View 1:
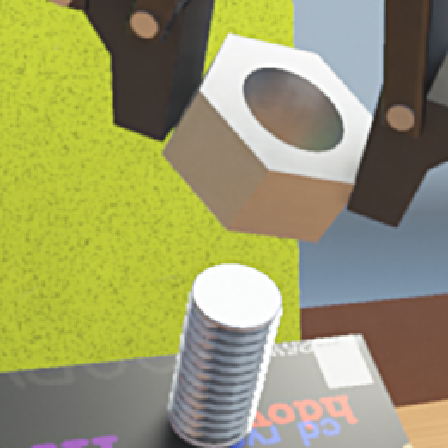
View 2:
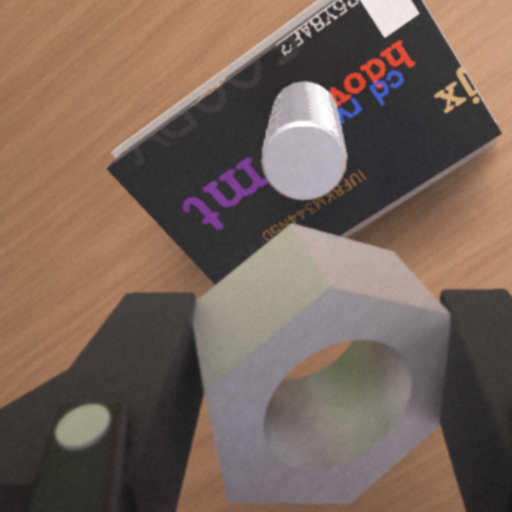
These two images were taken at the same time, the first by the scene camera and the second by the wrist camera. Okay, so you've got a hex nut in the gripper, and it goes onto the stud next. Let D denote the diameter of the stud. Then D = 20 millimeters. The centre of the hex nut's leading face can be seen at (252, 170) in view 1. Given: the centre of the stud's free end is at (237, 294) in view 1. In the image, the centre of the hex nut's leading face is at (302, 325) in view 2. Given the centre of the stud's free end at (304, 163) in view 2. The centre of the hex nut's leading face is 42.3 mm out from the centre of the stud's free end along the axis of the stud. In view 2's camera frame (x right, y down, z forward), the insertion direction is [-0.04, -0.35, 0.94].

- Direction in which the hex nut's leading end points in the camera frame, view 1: [-0.52, 0.58, 0.63]
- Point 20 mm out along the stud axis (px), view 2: (303, 201)
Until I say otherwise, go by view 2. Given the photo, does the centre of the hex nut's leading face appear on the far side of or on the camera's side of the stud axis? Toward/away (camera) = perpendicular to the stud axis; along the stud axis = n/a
Far side
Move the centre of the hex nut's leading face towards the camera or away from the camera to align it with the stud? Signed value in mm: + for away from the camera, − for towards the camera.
-11
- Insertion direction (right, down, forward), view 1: [-0.25, 0.70, 0.67]
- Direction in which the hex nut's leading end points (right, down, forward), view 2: [-0.33, -0.32, 0.89]
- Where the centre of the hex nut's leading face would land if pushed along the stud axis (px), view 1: (218, 326)
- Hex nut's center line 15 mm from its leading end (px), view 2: (335, 395)
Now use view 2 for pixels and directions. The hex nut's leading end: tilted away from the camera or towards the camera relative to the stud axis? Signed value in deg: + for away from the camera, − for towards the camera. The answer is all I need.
1
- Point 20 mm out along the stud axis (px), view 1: (252, 225)
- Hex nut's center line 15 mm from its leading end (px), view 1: (289, 116)
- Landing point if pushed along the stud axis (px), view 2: (303, 205)
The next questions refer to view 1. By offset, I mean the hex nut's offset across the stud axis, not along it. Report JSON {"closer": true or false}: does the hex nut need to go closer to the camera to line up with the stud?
{"closer": false}
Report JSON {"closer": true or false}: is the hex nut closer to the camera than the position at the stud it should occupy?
{"closer": true}
